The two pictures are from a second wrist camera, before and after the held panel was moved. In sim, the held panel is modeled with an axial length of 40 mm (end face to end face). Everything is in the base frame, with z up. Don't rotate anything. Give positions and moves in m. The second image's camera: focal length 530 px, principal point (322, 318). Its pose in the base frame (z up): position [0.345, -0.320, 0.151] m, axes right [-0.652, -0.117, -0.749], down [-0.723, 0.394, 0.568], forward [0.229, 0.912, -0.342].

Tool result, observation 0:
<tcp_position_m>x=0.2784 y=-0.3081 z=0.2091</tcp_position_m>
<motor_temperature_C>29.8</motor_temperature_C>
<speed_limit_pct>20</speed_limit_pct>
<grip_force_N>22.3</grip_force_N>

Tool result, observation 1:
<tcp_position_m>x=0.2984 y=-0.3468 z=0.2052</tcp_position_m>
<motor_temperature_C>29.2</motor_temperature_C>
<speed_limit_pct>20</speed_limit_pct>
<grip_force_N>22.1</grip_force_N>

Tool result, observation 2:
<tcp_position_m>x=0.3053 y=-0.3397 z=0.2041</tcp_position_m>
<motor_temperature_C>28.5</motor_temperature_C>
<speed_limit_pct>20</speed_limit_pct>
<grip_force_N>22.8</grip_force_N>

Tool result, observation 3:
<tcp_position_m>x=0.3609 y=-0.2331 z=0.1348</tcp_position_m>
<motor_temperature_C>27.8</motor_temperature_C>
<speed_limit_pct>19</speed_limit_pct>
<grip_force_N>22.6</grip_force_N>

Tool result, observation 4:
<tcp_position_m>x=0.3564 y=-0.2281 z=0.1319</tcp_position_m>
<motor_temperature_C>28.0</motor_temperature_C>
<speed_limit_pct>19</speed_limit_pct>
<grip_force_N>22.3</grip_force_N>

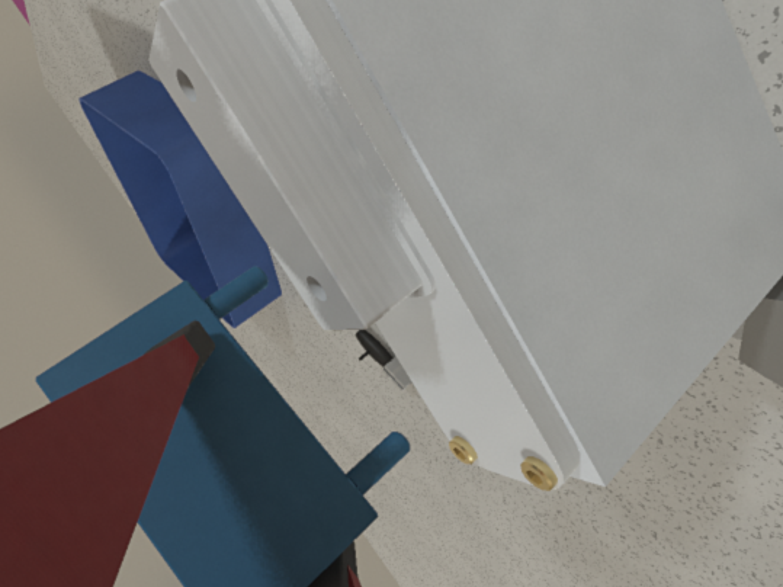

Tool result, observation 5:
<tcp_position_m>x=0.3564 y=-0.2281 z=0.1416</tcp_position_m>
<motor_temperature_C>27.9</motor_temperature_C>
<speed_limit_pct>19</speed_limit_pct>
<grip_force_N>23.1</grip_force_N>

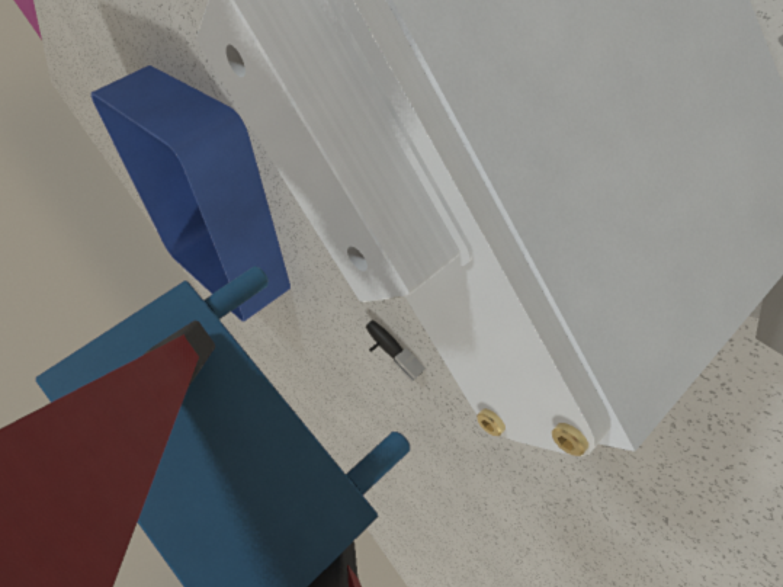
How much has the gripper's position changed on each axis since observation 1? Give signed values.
x=0.0580 y=0.1187 z=-0.0636
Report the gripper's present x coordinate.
0.3564 m
